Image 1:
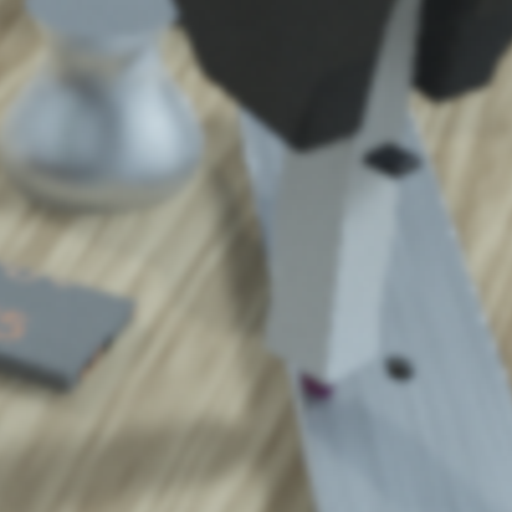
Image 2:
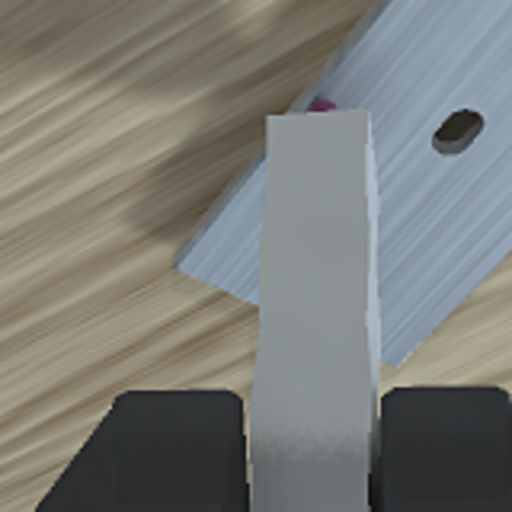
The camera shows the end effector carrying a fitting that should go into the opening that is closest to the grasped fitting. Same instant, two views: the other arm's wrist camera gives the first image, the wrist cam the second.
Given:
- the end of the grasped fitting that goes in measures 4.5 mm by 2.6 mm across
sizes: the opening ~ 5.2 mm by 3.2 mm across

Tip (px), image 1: (316, 389)
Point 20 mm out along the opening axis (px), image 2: (476, 304)
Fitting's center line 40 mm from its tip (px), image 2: (317, 500)
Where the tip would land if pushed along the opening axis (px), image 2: (324, 117)
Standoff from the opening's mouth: 0.04 cm
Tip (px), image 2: (324, 121)

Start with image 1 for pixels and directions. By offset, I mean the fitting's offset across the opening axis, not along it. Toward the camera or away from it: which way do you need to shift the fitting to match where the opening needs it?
Away

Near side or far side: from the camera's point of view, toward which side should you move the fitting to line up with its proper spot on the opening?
Far side
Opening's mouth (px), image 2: (457, 132)
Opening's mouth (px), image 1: (398, 368)

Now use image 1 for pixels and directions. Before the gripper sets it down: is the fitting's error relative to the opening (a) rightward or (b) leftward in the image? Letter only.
b

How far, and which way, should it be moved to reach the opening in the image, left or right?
8.7 mm right

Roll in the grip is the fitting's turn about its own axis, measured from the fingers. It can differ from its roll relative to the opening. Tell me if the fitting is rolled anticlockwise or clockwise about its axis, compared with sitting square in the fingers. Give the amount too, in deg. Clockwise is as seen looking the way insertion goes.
Anticlockwise, 6°

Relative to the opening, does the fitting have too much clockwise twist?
No.

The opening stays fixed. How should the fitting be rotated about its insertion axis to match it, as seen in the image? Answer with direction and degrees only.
clockwise 39 degrees
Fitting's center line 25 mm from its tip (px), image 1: (337, 185)
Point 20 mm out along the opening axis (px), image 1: (428, 210)
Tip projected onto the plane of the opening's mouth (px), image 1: (315, 392)

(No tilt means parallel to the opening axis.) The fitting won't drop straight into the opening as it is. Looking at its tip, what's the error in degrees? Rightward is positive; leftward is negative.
+2°
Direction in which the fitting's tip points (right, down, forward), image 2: [0.01, -0.70, 0.71]
